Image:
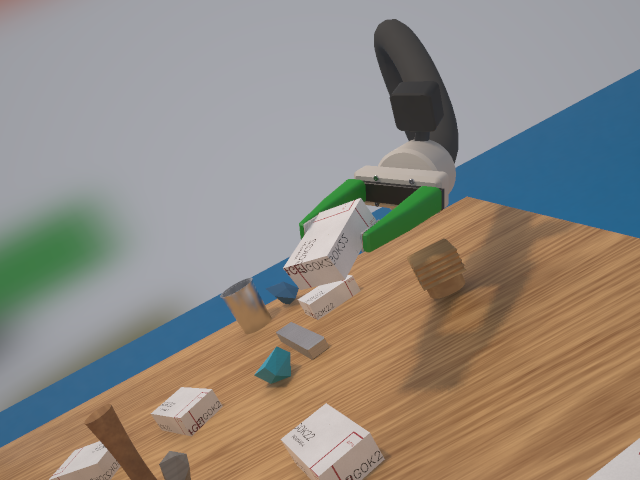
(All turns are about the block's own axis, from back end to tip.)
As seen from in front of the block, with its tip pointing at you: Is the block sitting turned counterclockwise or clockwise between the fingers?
counterclockwise
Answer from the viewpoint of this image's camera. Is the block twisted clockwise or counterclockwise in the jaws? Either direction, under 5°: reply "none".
counterclockwise
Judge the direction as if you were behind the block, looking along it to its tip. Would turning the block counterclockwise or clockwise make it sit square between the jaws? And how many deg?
counterclockwise, 23°
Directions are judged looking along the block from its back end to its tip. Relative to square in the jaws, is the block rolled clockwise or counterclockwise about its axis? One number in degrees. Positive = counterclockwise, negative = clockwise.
-23
